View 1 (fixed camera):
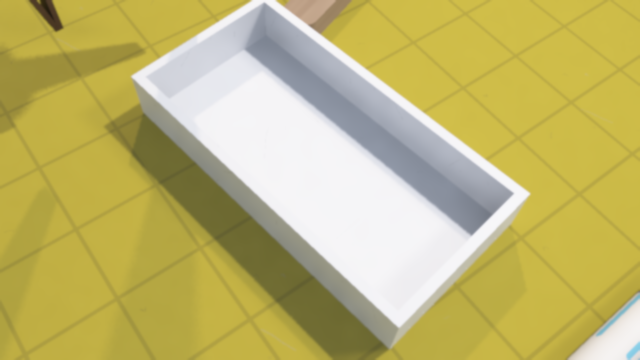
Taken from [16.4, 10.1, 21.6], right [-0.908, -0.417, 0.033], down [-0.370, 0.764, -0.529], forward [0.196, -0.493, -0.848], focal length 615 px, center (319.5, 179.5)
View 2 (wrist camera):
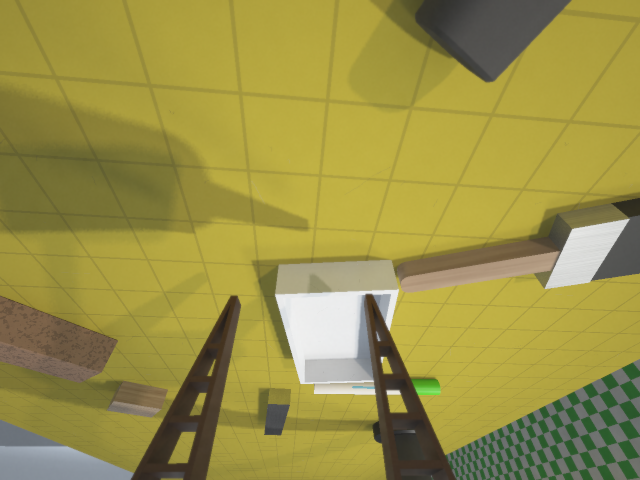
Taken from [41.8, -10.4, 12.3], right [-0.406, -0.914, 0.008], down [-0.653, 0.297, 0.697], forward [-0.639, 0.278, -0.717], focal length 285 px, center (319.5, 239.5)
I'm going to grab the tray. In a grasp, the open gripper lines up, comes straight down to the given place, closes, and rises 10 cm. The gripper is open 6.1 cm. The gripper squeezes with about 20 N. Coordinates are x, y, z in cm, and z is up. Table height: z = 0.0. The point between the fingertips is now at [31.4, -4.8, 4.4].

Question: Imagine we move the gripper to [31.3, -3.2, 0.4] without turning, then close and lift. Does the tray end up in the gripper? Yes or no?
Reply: No

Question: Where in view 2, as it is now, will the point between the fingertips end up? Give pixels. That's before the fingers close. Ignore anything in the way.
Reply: [280, 251]

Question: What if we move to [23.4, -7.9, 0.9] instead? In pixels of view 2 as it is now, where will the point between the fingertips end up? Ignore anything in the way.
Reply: [390, 305]

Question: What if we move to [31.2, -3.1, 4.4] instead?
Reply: [272, 309]

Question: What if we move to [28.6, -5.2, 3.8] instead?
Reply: [330, 315]

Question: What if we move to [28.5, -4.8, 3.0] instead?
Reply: [324, 306]

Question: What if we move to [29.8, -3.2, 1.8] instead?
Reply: [291, 284]

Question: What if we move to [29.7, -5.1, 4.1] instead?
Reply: [321, 311]

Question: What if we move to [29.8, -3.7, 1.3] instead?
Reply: [298, 275]

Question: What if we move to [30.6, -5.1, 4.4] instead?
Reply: [313, 306]
